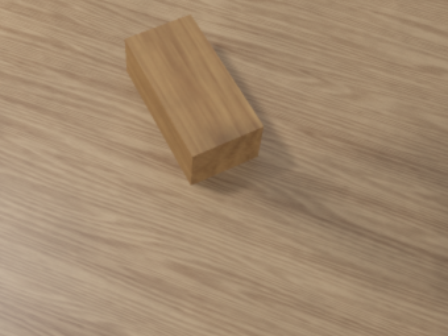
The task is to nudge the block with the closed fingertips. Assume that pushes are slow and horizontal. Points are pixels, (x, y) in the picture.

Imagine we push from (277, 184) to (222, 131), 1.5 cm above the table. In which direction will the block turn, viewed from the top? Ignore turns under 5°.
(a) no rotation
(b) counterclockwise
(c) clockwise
a
